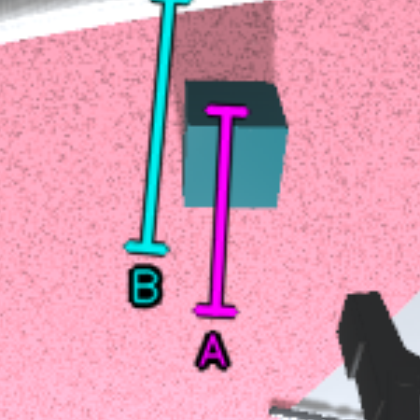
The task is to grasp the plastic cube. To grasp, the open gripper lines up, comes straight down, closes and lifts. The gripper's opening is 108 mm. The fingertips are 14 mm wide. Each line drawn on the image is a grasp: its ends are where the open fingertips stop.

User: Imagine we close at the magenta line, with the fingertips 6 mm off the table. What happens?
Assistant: A finger hits the plastic cube on the way in.
